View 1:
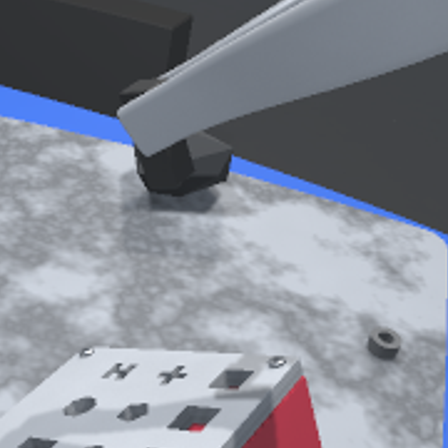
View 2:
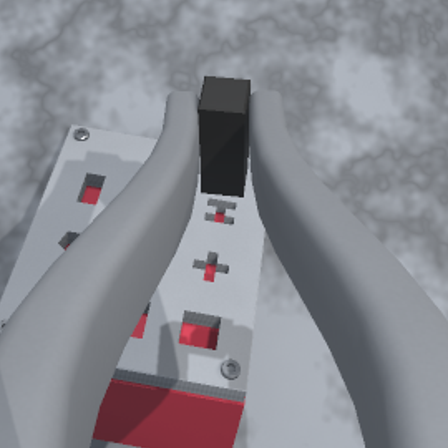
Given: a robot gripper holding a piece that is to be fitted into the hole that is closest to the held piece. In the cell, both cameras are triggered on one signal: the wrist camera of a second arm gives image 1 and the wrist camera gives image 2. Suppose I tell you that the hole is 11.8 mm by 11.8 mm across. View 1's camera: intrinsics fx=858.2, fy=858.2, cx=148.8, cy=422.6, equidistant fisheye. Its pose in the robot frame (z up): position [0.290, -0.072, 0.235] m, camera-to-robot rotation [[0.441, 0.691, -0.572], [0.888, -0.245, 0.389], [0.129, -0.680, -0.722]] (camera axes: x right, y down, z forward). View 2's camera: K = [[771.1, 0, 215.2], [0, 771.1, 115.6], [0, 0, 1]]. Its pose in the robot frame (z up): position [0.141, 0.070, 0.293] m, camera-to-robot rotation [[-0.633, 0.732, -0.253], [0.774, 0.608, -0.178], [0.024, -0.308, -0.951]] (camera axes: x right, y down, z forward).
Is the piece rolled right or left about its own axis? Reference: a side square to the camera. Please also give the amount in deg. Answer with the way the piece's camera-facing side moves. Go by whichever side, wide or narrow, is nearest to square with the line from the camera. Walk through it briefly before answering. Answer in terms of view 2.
Across its tip, its midline runs from (206, 177) to (243, 181)
Square to the camera, that would run from (206, 180) to (244, 179)
So it's rolled about 8° left
Answer: left, 8°

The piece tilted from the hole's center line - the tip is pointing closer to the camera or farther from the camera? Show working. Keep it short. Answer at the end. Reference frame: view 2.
If it were straight, the piece would be seen about 43° from end-on
It's seen about 38° from end-on
Its rear end leans 43 - 38 = 5° closer to the camera, so its tip points farther from the camera
Answer: farther

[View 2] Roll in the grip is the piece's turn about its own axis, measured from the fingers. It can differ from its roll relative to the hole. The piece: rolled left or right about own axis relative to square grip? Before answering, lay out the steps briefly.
Across its tip, its midline runs from (206, 177) to (243, 181)
Square in the fingers, that would run from (206, 180) to (244, 179)
So it's rolled about 8° left
Answer: left

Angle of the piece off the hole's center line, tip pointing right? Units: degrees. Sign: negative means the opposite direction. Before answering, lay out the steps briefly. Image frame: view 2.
Tip at (225, 179)
30 mm back along its center line: (224, 95)
If it were straight, that would be at (240, 89)
The difference has a component of 14.5 px left
At about 4.54 px/mm, that's 14.5 / 4.54 = 3.2 mm
Its rear end leans asin(3.2 / 30) = 6° that way, so its tip points right
Answer: 6

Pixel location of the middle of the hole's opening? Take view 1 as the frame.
(231, 379)

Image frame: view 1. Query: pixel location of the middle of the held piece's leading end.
(172, 180)

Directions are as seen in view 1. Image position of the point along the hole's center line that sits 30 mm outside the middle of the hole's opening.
(207, 297)

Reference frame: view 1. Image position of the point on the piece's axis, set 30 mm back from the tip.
(143, 87)

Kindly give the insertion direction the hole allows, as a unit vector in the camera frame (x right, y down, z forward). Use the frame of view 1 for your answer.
[0.29, 0.83, 0.48]

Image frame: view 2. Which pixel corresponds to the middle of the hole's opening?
(199, 329)

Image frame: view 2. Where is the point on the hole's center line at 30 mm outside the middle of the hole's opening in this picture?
(209, 272)

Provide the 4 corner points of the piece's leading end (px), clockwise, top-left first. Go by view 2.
(209, 163), (246, 167), (241, 196), (203, 192)

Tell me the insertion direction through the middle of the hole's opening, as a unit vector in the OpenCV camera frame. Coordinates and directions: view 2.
[-0.10, 0.73, 0.68]

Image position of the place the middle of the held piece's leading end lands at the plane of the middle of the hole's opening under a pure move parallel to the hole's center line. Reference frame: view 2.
(199, 329)

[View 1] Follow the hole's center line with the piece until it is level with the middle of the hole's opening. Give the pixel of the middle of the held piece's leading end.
(231, 379)
